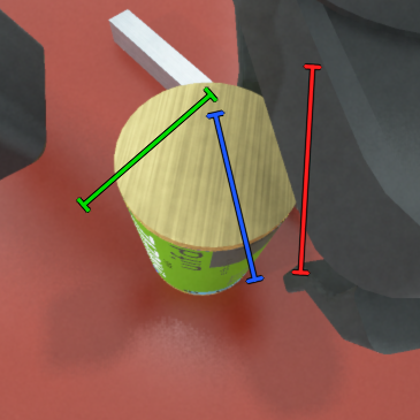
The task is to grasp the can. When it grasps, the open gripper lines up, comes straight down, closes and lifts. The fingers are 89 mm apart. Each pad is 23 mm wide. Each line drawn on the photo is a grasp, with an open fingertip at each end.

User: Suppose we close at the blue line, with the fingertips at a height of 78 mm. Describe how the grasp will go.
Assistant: It's held firmly, and lifts cleanly.
